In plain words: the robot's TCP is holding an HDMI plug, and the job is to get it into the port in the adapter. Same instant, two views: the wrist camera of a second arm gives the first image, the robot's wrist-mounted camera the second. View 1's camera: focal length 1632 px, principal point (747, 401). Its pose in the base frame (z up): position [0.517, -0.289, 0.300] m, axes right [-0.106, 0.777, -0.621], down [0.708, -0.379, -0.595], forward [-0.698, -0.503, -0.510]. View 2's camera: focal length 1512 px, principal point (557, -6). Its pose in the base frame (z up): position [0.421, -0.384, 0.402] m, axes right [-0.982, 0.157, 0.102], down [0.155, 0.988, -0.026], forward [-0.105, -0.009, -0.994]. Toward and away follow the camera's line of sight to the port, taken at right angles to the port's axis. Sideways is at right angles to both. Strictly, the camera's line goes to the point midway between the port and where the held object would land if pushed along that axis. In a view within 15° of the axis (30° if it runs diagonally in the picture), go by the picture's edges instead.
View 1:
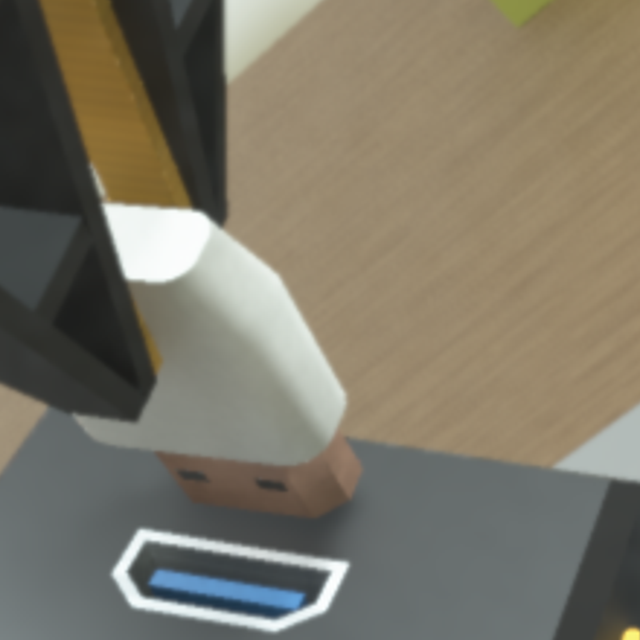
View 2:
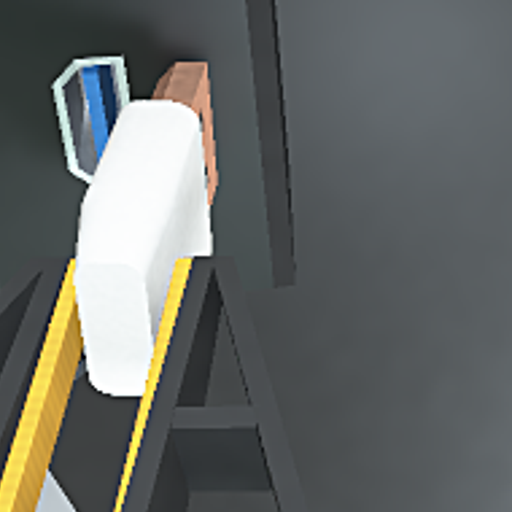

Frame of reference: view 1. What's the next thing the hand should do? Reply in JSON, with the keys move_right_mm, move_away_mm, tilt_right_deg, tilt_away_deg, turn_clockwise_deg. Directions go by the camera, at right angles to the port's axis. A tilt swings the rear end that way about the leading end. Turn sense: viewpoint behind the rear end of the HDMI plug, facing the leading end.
{"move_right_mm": -4.9, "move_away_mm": -6.7, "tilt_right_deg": 10, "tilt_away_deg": 5, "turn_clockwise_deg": -1}
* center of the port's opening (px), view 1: (223, 582)
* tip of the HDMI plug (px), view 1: (265, 486)
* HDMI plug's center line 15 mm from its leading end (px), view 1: (182, 364)
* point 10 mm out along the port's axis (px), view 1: (186, 487)
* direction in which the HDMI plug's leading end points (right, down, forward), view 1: [0.13, 0.58, 0.81]
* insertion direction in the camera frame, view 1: [0.01, 0.70, 0.71]
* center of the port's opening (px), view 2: (97, 125)
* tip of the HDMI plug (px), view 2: (188, 121)
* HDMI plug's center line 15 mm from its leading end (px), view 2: (152, 226)
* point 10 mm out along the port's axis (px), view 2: (90, 199)
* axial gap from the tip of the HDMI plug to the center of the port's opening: 0.9 mm
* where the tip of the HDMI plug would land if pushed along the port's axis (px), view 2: (188, 115)
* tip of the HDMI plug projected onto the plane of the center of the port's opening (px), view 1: (268, 493)
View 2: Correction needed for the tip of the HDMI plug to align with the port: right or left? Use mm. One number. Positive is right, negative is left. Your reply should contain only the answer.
-8.2
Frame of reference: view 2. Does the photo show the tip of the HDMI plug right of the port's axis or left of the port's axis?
right
